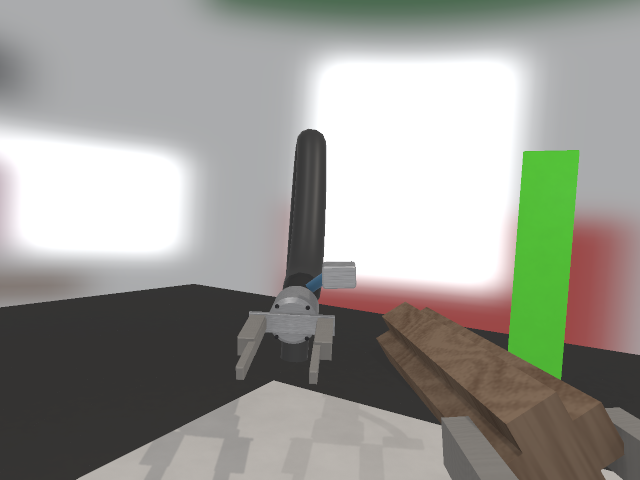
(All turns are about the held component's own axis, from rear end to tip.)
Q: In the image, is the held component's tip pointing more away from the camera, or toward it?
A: Away
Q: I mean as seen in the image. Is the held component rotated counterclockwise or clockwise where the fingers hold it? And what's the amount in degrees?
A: Counterclockwise, 27 degrees
